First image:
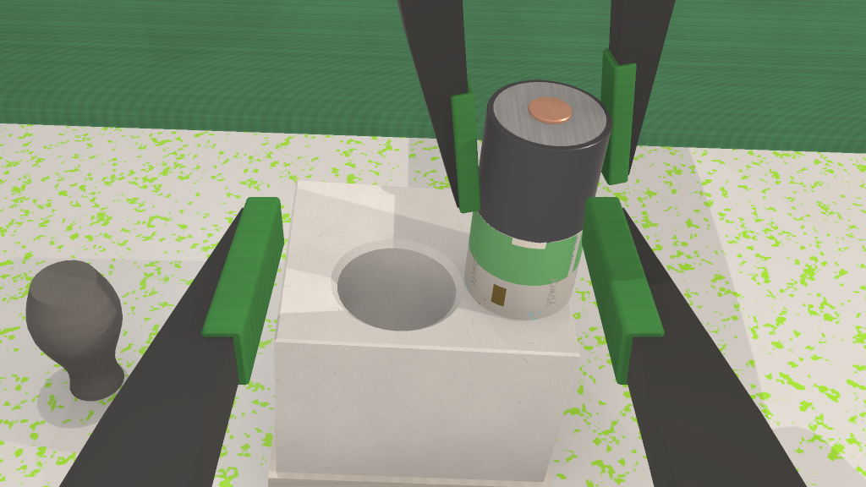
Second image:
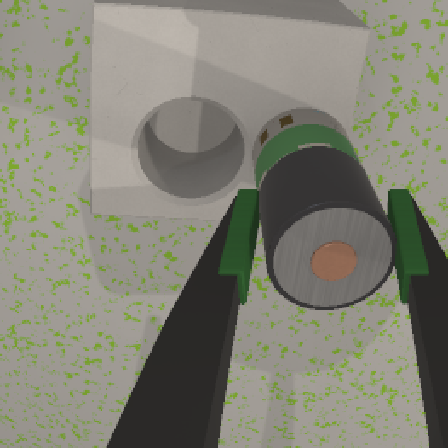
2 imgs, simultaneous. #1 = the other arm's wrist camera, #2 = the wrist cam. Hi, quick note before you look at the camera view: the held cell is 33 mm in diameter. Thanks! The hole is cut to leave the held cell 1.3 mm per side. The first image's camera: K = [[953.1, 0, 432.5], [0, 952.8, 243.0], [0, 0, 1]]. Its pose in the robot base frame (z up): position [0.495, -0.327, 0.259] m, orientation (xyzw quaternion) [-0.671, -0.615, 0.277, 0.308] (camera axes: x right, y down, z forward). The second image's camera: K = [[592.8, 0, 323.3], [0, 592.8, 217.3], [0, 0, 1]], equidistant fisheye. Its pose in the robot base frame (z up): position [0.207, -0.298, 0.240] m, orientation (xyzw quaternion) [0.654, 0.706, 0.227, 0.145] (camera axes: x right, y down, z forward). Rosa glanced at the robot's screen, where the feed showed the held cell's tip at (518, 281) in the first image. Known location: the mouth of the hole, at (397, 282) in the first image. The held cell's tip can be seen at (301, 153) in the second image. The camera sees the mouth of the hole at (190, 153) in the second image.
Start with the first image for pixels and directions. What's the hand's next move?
Move the held cell 36 mm left and 8 mm toward the camera. Then push it straight in.
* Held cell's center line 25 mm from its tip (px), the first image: (530, 218)
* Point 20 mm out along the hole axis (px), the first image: (402, 231)
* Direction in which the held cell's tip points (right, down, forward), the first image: [-0.08, 0.75, 0.66]
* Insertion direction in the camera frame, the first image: [-0.10, 0.75, 0.65]
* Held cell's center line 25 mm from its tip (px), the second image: (312, 189)
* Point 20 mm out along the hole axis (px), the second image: (189, 182)
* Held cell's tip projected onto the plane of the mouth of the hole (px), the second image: (301, 153)
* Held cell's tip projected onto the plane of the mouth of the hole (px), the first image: (517, 282)

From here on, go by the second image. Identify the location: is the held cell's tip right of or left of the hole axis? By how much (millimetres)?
36 mm right

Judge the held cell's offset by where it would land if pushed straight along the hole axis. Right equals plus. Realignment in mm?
-36 mm
